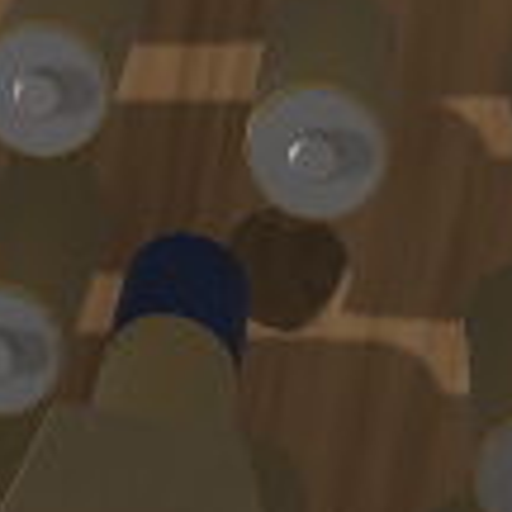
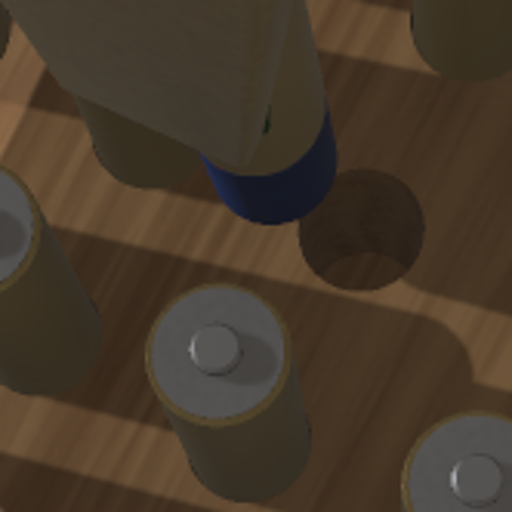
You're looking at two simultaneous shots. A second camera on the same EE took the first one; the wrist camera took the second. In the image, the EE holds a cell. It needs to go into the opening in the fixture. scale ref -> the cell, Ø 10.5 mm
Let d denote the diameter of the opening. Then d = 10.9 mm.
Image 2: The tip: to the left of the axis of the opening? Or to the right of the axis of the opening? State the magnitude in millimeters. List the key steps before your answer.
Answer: Tip at (274, 163), opening at (361, 230)
Gap along the axis ≈ 6.8 mm
Pushed straight in, it lands at (280, 196)
Its miss has a component of 76.8 px left
Scale that way ≈ 11.65 px/mm
Offset = 76.8 / 11.65 = 6.6 mm
=> 6.6 mm left

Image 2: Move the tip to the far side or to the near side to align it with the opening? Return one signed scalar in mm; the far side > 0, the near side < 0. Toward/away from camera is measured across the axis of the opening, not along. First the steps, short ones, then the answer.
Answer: Image 2: tip at (274, 163), opening at (361, 230)
Image 1: tip at (187, 289), opening at (285, 269)
Let g be the gap along the axis, d the offset away from image 2's camera, and s the offset to the right in image 2
s ≈ -6.6 mm
In image 2 it looks 5.8 mm out along the axis: 0.37 g + 0.93 d + 0.06 s = 5.8
In image 1 it looks 2.9 mm out along the axis: 0.43 g - 0.77 d - 0.47 s = 2.9
Solving: g = 6.7 mm, d = 4.0 mm
=> -4.0

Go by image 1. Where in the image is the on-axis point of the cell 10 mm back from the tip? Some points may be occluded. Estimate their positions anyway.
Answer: (173, 359)

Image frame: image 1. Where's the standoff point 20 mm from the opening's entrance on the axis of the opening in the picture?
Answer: (270, 387)

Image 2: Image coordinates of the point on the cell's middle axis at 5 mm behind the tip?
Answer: (267, 141)

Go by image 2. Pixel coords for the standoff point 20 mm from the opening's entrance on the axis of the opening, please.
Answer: (355, 126)

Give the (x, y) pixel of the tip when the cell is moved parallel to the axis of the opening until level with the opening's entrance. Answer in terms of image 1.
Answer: (195, 253)
